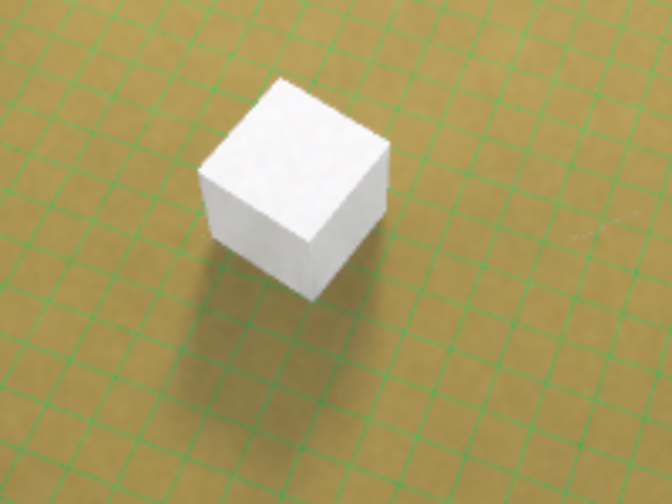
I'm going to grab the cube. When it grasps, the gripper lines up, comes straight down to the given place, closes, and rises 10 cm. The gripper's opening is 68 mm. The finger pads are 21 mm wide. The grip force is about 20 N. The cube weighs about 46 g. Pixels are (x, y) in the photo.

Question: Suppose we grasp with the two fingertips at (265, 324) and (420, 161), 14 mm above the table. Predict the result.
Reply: It's held firmly, and lifts cleanly.
